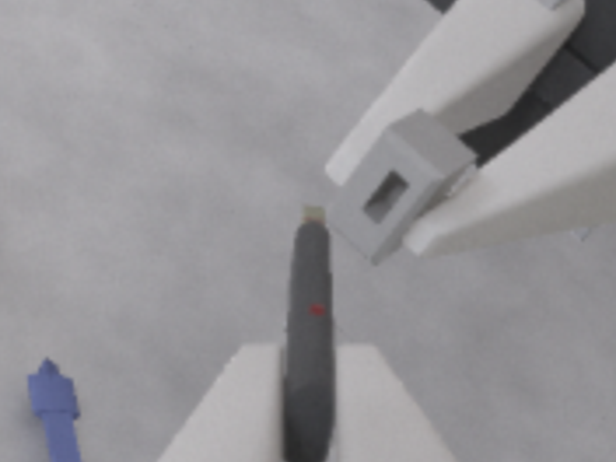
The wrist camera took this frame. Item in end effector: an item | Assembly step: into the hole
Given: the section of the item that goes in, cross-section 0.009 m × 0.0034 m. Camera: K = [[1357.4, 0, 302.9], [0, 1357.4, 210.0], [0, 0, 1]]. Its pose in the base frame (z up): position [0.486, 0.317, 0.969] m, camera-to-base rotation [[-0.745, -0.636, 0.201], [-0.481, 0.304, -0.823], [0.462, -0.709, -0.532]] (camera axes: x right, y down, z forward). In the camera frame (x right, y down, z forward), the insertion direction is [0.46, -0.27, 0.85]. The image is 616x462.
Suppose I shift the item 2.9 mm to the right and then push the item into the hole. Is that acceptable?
No. Swing the item's back end 27 degrees to the left and 3 degrees toward the top of the picture, pivoting on its leading end. Twist it 26 degrees clockwise, as seen from its back end. Then make that move, and guide it straight in.
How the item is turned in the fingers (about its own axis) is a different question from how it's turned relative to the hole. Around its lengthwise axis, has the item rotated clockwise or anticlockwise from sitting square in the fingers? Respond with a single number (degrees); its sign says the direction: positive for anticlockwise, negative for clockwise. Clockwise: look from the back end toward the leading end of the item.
-8
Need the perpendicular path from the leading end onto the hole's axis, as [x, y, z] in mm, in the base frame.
[-2.4, -0.1, 1.7]
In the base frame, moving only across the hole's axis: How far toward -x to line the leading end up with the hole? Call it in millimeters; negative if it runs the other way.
2.4
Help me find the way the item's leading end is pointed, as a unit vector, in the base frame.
[0.40, -0.88, -0.25]
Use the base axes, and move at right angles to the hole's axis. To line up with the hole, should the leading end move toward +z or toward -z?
+z
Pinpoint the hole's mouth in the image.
(385, 197)
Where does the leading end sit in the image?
(310, 232)
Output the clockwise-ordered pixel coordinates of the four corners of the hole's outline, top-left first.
(392, 168), (410, 184), (378, 226), (360, 209)
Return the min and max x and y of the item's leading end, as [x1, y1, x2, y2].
[295, 205, 324, 259]
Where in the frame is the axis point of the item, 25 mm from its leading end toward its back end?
(309, 299)
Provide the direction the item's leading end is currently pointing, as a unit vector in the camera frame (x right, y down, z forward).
[0.01, -0.35, 0.94]
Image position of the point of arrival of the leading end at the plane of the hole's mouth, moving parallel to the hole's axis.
(369, 195)
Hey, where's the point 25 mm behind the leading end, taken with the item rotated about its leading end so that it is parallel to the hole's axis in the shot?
(226, 284)
